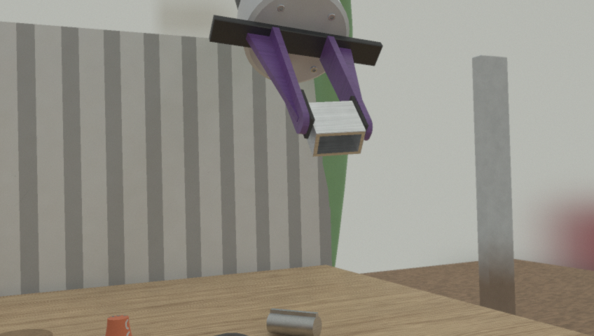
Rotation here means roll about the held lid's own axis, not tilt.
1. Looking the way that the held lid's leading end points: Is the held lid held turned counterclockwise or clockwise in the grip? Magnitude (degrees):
clockwise, 11 degrees

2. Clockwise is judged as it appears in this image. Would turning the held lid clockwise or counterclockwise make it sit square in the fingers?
clockwise

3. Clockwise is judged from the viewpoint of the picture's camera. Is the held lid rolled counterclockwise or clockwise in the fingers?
counterclockwise
